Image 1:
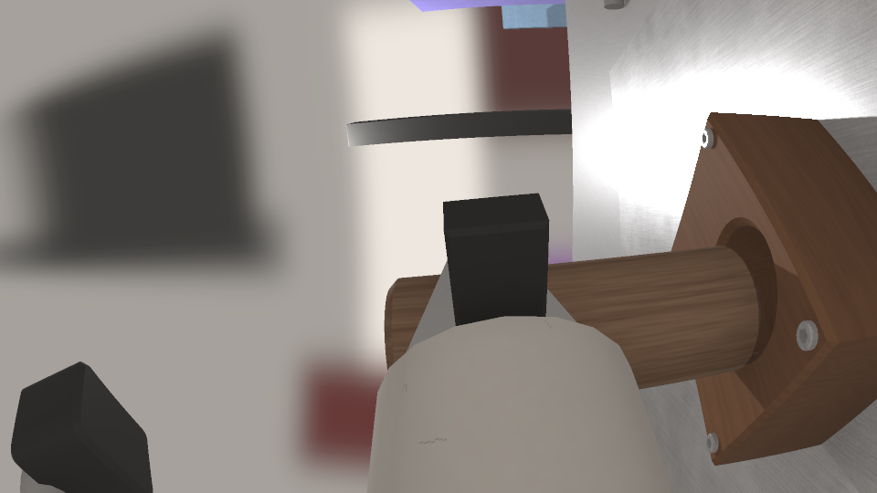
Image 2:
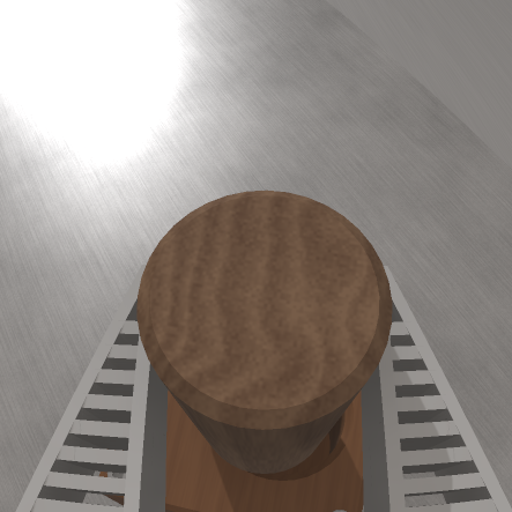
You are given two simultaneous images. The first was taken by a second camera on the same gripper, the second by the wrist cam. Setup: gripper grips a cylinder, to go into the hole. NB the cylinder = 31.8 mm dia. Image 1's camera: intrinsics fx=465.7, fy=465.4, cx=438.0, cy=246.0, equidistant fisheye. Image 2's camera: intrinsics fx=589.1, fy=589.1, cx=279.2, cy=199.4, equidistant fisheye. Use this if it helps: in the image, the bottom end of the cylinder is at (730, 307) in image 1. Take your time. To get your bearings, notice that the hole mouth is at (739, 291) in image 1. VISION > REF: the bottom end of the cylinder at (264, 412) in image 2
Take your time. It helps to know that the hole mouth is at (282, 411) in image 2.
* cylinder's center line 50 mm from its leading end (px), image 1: (543, 333)
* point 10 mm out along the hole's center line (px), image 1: (705, 293)
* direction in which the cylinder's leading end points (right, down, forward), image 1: [0.99, -0.09, -0.06]
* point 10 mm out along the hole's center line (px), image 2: (284, 400)
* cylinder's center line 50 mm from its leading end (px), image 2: (264, 365)
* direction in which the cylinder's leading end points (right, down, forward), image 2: [-0.02, 0.51, 0.86]
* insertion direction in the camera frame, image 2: [-0.03, 0.59, 0.81]
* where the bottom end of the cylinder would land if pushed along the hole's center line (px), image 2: (264, 414)
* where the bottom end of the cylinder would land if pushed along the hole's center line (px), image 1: (735, 307)
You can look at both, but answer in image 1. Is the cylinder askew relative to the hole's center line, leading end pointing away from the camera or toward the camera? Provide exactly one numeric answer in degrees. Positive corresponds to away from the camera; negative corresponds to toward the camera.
4
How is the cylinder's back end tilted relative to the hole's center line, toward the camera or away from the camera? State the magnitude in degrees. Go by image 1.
toward, 4°
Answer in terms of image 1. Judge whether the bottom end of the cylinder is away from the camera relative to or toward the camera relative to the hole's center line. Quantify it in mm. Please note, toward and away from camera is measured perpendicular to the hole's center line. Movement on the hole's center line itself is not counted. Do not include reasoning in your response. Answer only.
away, 2.5 mm
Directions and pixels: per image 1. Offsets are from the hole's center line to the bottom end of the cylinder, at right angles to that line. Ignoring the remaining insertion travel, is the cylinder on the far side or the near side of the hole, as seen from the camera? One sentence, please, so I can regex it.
It is on the far side.
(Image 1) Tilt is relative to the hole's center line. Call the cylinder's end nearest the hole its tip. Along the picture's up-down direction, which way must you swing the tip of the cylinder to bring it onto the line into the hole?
Downward
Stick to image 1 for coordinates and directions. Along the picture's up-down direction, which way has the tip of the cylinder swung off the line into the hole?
Upward
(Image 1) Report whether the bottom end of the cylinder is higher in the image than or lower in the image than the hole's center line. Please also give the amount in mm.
lower, 4.0 mm
